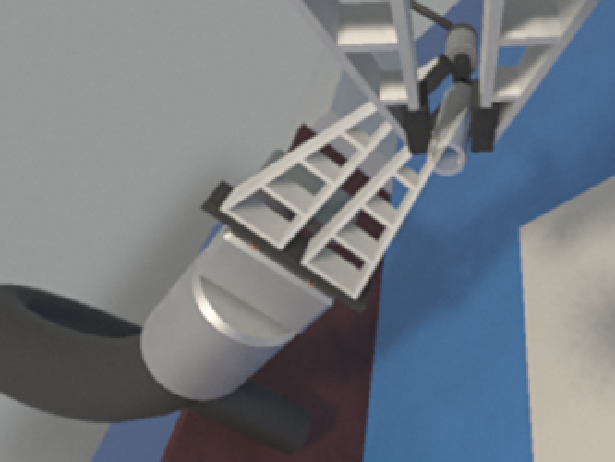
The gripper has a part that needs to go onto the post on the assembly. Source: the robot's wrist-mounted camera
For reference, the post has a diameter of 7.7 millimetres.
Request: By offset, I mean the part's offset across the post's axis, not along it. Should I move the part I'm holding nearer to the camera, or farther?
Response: I should move it farther.

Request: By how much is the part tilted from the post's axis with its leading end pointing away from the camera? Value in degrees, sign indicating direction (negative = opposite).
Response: -2.8

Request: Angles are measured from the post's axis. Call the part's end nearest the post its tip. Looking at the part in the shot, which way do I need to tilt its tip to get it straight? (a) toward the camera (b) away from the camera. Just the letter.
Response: b

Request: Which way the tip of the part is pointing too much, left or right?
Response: It points too much to the right.

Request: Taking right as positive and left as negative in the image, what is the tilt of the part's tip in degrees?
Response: 5.2°

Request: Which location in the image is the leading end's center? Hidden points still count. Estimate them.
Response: (460,97)

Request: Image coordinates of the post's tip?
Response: (461,83)

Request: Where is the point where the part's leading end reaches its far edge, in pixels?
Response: (460,111)

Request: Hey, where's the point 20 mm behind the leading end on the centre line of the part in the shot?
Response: (454,122)

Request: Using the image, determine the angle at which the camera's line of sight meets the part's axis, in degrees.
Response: 24.1

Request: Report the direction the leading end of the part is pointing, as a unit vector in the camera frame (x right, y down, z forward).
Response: [0.14, -0.55, 0.82]

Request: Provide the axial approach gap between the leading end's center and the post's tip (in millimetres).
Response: 21.8

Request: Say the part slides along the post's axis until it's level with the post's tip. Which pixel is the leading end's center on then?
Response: (460,76)

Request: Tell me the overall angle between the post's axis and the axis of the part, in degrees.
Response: 5.9
